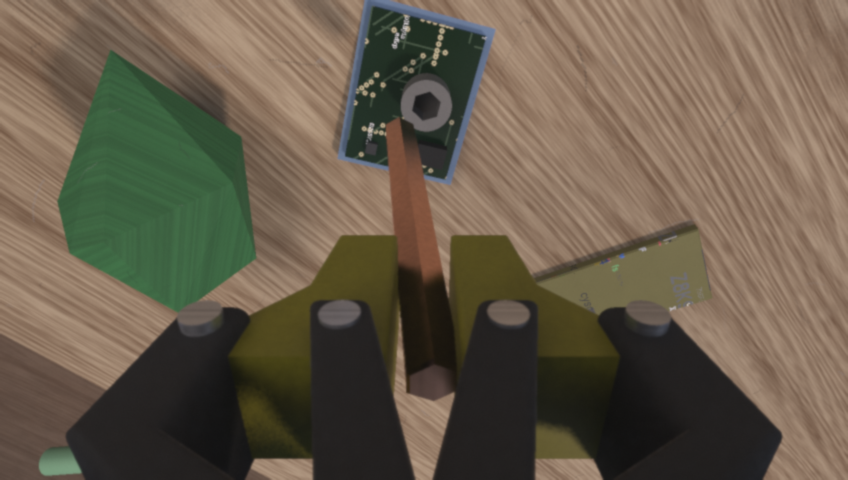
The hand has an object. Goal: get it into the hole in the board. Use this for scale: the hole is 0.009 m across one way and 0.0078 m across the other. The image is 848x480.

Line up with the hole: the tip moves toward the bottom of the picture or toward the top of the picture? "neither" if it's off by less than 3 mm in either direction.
neither
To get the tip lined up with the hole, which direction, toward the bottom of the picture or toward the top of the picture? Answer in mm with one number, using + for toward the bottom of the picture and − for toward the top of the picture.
-0.3
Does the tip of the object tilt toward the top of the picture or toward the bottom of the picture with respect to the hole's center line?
Up
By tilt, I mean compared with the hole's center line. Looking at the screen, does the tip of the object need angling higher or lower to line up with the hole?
Lower
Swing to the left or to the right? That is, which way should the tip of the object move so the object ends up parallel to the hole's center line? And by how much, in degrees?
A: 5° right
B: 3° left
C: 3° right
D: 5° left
A
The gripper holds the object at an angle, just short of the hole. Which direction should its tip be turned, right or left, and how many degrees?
Right, 5 degrees
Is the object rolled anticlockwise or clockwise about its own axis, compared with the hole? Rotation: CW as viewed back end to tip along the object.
Anticlockwise
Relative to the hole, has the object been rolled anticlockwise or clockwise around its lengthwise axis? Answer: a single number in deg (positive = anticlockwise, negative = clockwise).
14
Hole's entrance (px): (426, 106)
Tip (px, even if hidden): (399, 131)
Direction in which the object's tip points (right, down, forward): [-0.09, -0.57, 0.82]
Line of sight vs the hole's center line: 14°
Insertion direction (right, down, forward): [0.00, -0.48, 0.88]
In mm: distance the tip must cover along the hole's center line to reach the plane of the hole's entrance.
Can't tell exactly from nearly end-on: about 20 to 36 mm. A look from the side would help.
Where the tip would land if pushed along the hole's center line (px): (403, 107)
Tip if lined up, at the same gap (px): (426, 130)
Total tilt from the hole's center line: 8°
